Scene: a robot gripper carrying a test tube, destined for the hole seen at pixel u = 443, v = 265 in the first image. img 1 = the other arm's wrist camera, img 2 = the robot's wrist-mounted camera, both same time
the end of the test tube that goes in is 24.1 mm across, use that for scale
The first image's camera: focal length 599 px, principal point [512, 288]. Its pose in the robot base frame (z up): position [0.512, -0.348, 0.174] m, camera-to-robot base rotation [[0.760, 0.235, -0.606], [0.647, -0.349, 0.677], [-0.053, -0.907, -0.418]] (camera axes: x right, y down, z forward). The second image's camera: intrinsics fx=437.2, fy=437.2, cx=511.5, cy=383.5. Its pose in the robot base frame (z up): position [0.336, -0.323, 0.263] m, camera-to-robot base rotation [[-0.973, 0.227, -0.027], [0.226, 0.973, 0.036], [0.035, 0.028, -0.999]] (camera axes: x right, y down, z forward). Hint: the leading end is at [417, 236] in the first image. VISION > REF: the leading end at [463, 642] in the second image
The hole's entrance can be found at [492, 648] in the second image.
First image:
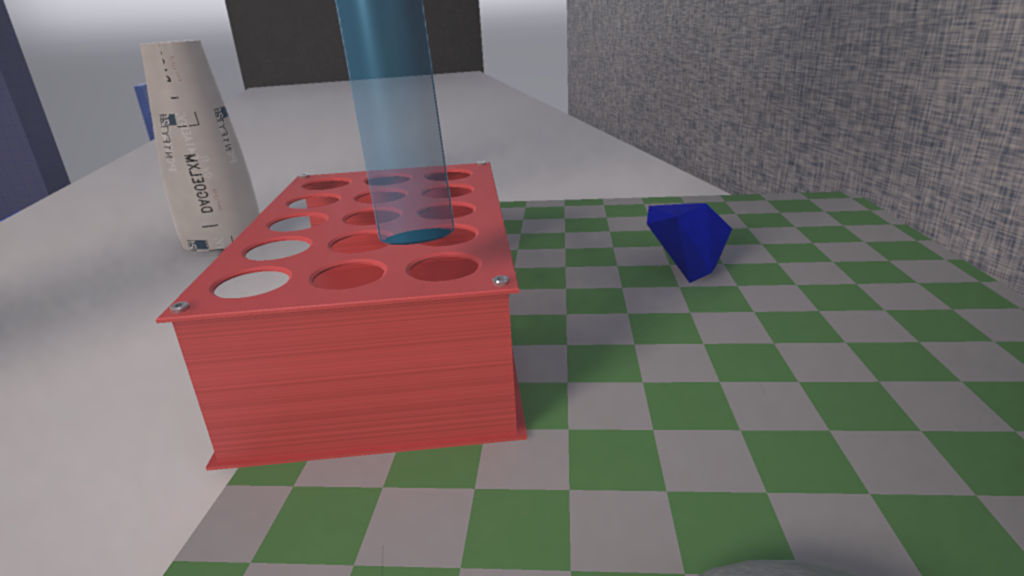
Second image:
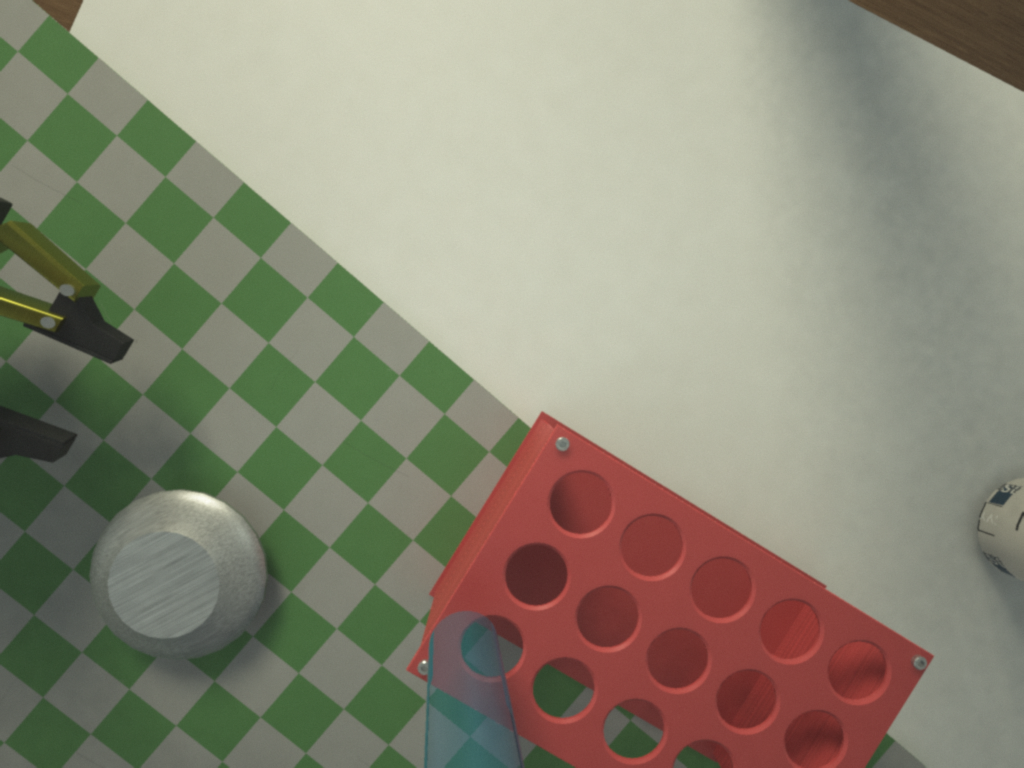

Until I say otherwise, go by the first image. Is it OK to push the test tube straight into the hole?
Not yet. Swing the test tube's tail end 2° right and 7° toward the camera, pivoting on its leading end. Shift the test tube 7.5 mm right and 15.0 mm away from the camera. Then guide it straight in.
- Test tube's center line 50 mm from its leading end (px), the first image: [390, 70]
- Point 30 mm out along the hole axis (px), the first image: [434, 182]
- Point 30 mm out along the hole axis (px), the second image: [491, 707]
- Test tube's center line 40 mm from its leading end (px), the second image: [471, 738]
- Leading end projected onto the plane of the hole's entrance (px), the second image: [466, 615]
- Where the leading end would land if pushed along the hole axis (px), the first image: [423, 285]
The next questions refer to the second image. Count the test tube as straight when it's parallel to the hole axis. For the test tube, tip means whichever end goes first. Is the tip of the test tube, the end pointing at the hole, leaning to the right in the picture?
No
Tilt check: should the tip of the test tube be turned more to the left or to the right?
right
